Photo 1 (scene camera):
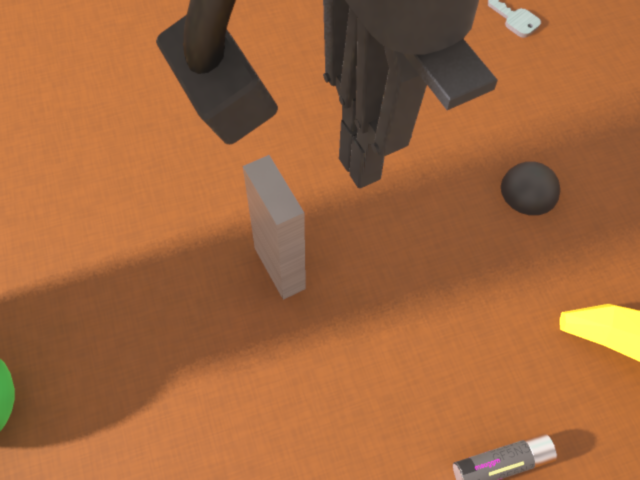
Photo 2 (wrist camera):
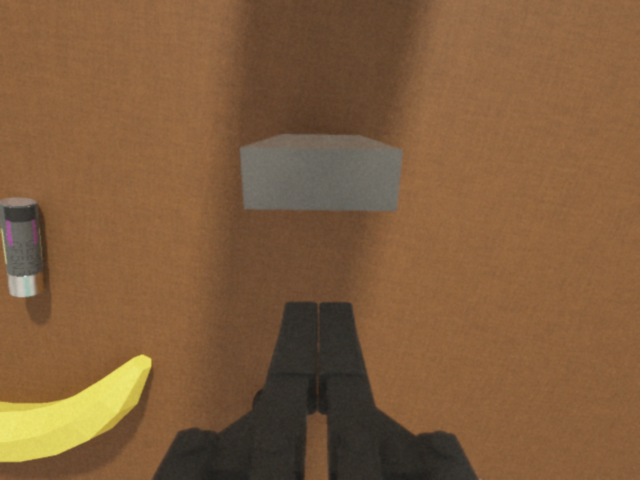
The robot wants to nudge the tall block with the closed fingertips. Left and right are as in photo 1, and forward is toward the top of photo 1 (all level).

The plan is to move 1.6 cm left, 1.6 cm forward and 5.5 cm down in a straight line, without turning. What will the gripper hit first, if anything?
Nothing
